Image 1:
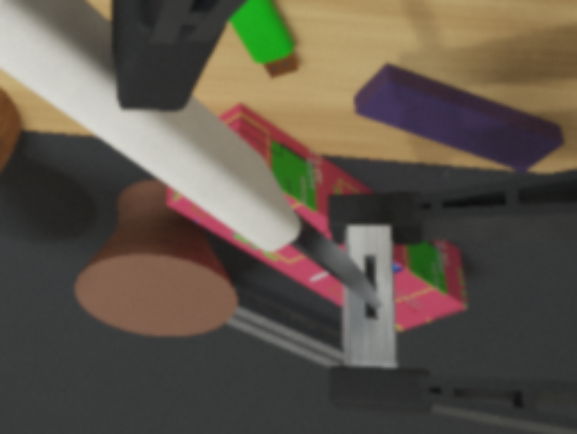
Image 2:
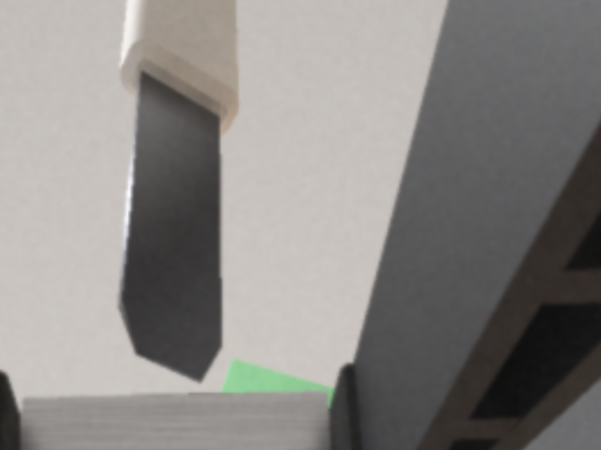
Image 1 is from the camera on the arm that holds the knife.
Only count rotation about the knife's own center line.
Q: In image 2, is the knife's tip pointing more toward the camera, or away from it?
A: Toward
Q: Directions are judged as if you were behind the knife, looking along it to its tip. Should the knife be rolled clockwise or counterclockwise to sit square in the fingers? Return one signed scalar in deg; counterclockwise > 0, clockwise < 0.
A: -19.9
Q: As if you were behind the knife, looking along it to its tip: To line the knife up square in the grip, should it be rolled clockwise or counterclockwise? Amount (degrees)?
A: Clockwise, 19.9 deg
